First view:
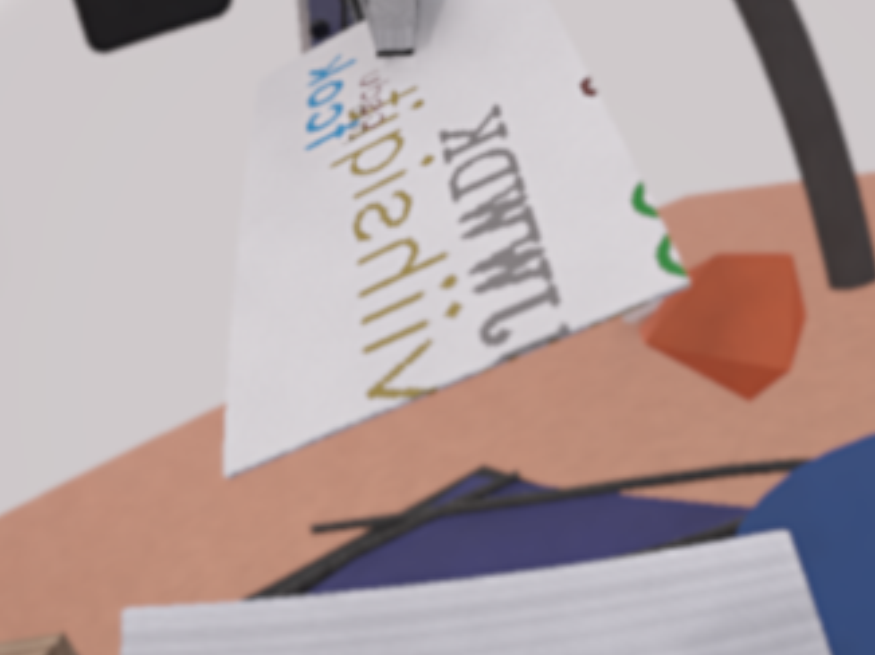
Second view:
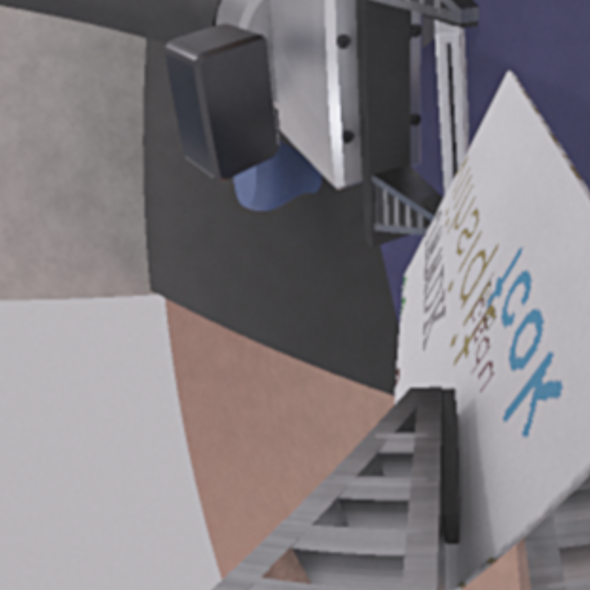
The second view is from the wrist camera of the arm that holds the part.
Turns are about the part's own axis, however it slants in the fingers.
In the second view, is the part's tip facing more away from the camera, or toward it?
Away

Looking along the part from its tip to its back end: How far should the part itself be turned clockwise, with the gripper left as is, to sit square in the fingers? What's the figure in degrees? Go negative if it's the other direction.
28
